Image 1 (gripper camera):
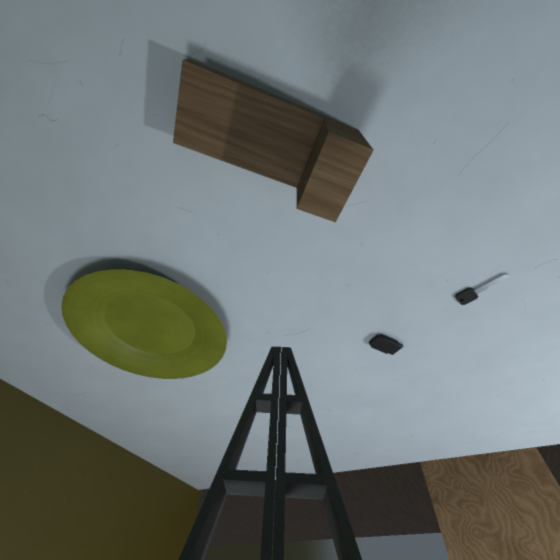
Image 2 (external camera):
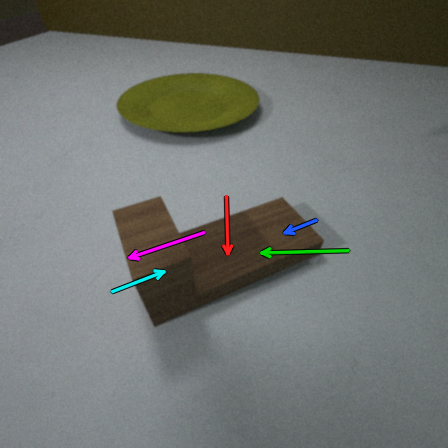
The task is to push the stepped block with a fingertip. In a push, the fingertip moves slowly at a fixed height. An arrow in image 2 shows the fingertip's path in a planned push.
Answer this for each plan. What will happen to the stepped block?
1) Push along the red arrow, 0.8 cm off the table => It slides, and turns clockwise by about 20° (seen from above).
